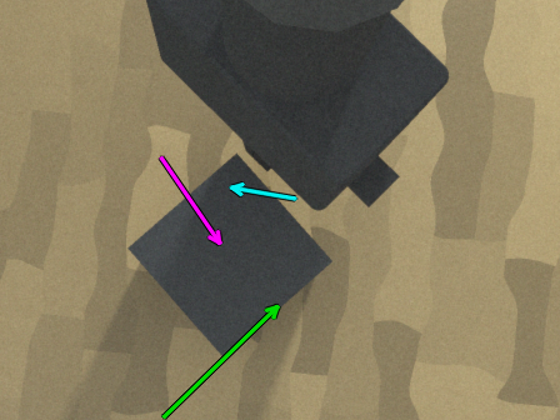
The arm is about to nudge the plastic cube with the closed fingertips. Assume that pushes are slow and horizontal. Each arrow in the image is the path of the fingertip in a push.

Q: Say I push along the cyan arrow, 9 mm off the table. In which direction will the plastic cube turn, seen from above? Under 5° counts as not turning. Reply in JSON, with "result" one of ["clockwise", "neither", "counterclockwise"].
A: {"result": "counterclockwise"}
